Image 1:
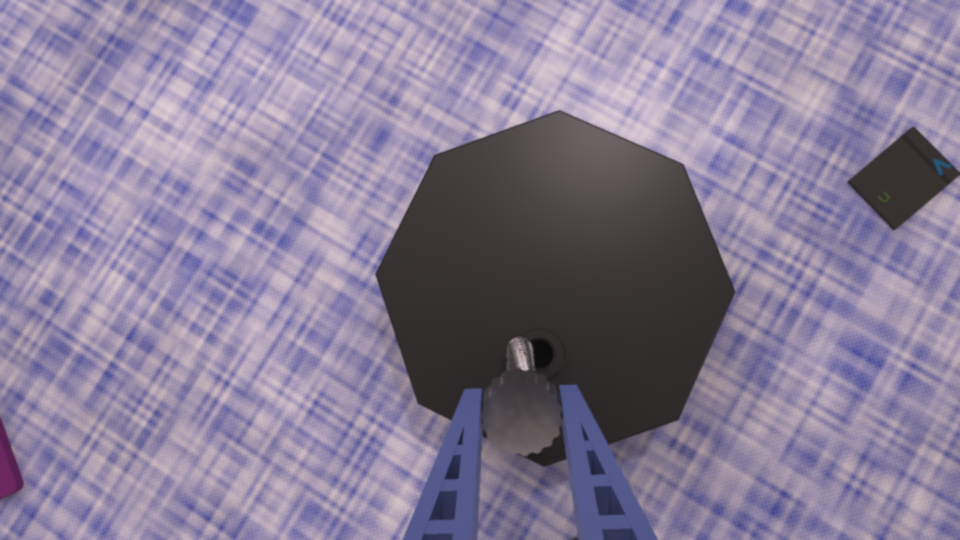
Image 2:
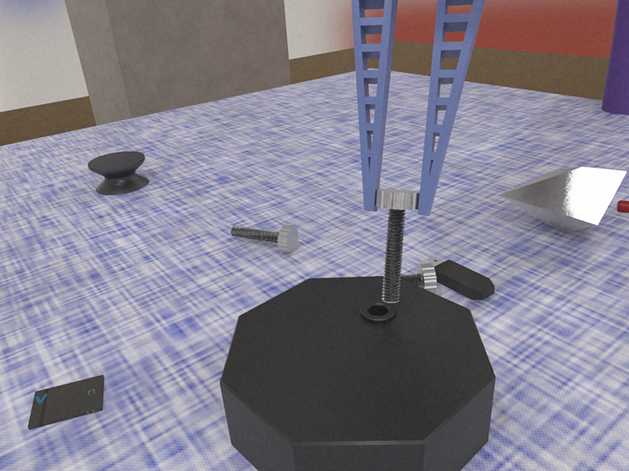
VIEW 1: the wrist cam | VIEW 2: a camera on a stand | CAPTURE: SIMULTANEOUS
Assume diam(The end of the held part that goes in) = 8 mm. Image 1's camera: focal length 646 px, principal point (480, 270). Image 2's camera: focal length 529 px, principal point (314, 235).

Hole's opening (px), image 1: (539, 354)

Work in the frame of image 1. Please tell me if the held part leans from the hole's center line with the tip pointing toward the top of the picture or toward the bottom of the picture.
Up

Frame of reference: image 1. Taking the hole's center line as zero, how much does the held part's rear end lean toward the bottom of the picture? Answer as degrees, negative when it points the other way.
18.6
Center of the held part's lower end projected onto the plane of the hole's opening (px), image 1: (519, 349)
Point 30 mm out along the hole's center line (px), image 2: (377, 251)
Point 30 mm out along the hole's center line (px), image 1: (542, 355)
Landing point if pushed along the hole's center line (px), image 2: (390, 313)
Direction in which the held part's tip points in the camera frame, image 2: [-0.05, 0.99, 0.16]

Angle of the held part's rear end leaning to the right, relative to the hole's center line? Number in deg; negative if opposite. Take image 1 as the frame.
0.5
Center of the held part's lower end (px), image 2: (390, 301)
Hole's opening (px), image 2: (378, 309)
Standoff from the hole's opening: 7 mm
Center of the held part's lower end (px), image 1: (519, 349)
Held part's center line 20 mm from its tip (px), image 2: (393, 257)
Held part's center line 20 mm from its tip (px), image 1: (520, 372)

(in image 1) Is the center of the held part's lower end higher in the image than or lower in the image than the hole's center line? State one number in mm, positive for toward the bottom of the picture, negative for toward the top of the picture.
-2

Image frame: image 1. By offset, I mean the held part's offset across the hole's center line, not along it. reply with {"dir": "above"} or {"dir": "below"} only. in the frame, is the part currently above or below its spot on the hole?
{"dir": "above"}

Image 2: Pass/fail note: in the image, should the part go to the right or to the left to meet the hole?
To the left

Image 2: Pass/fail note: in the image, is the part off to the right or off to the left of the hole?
Off to the right
